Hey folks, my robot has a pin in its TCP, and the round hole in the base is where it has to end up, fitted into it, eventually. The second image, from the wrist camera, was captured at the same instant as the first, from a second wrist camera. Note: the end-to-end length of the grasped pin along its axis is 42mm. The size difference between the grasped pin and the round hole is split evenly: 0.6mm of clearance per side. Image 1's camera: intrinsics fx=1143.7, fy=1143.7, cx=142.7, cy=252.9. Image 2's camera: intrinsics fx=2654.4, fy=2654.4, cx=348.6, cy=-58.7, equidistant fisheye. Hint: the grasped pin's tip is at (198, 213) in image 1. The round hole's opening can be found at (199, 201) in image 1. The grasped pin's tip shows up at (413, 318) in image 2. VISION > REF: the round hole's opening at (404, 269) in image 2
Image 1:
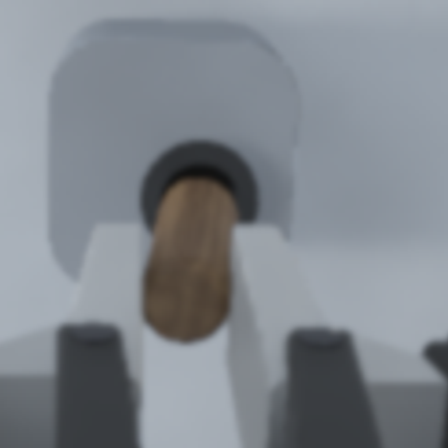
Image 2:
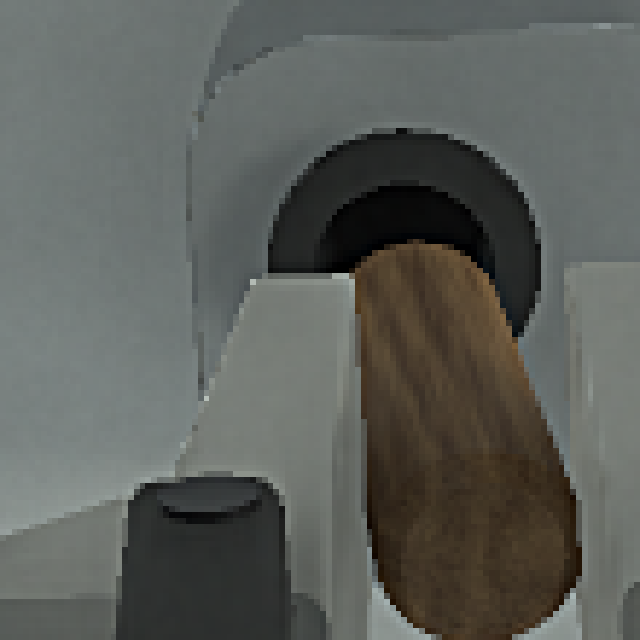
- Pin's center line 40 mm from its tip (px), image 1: (184, 298)
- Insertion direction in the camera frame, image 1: [-0.01, -0.31, 0.95]
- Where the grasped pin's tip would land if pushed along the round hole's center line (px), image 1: (195, 198)
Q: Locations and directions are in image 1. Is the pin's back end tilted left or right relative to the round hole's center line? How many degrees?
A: Left, 5°
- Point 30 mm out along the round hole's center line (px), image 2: (401, 418)
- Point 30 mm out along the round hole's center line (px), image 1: (210, 255)
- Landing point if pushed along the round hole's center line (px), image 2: (413, 276)
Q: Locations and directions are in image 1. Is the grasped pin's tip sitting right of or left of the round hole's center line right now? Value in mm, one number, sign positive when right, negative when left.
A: -0.6
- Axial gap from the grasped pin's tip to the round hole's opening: 9.4 mm
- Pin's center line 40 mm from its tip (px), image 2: (479, 543)
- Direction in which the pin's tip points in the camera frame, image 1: [0.09, -0.31, 0.95]
